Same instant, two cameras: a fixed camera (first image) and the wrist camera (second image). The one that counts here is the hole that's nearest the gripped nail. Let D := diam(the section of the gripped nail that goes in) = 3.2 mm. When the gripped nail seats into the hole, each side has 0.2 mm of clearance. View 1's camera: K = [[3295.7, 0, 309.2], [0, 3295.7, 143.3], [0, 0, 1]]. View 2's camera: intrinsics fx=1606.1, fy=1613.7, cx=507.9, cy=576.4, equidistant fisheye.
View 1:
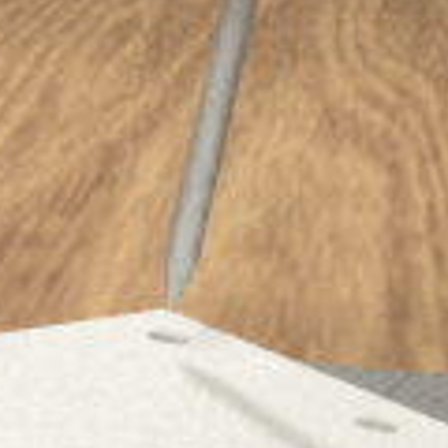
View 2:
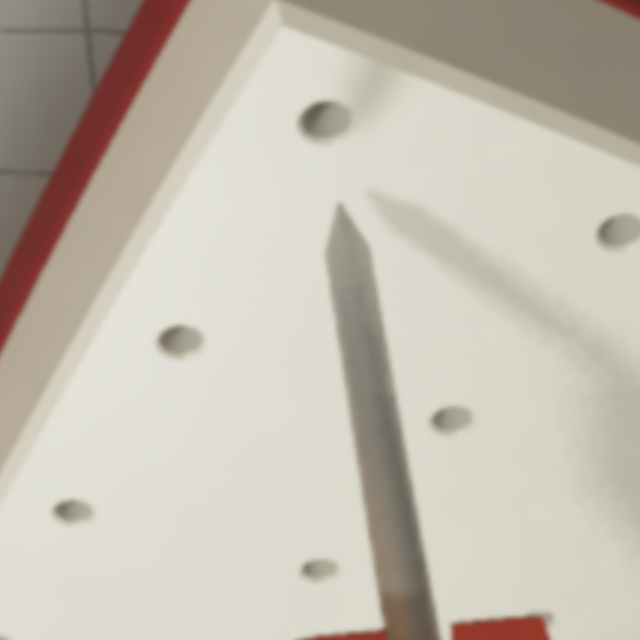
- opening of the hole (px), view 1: (169, 337)
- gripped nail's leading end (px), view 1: (169, 311)
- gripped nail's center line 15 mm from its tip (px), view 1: (205, 153)
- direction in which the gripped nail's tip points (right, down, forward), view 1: [-0.22, 0.95, 0.23]
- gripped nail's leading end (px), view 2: (339, 204)
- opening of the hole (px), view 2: (326, 122)
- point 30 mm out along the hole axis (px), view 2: (348, 469)
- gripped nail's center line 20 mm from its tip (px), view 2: (376, 426)
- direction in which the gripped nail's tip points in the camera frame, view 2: [-0.18, -0.83, 0.53]
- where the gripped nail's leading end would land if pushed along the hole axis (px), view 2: (337, 168)
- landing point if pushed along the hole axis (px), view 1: (163, 350)

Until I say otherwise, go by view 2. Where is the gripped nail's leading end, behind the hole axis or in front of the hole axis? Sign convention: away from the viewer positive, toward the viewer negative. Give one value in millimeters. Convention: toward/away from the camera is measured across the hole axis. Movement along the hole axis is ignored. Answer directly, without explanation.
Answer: 4

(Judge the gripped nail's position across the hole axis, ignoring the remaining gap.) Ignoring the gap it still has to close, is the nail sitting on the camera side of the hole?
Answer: No

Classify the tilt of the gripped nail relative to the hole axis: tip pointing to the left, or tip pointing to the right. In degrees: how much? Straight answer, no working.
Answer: left, 4°

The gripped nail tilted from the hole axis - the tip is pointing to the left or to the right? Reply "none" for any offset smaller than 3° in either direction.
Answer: left
